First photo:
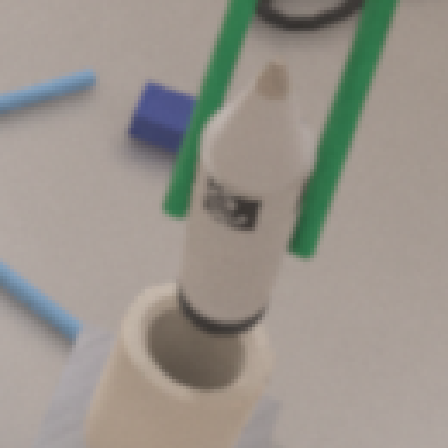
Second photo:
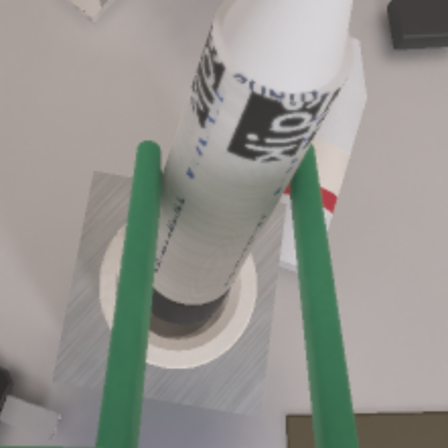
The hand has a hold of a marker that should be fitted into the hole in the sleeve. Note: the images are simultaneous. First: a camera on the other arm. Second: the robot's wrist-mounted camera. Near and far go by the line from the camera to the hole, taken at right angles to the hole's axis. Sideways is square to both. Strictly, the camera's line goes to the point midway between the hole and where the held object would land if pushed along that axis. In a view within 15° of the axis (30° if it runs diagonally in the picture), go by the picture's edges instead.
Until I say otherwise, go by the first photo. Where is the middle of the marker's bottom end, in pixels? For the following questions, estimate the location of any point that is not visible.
[221, 296]

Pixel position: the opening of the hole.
[198, 342]

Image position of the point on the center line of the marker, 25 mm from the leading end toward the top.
[233, 246]

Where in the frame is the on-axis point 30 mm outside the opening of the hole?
[244, 243]

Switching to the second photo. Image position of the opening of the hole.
[178, 282]

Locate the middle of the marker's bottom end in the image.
[179, 277]

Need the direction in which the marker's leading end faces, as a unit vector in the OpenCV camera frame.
[-0.19, 0.63, 0.75]

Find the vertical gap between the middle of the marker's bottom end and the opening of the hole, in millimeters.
15

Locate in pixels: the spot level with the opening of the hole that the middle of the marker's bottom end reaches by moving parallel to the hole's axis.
[177, 281]

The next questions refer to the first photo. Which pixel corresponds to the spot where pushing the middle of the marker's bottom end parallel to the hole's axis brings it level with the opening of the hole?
[199, 344]

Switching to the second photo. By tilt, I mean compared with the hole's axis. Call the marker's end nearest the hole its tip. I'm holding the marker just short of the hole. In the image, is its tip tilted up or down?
Down

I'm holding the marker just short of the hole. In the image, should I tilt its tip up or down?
Up

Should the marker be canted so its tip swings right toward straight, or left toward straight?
Right

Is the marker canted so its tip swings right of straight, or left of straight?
Left

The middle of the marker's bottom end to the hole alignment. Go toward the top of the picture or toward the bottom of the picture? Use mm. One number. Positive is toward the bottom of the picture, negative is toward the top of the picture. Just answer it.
0

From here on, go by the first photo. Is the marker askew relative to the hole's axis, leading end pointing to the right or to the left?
Right
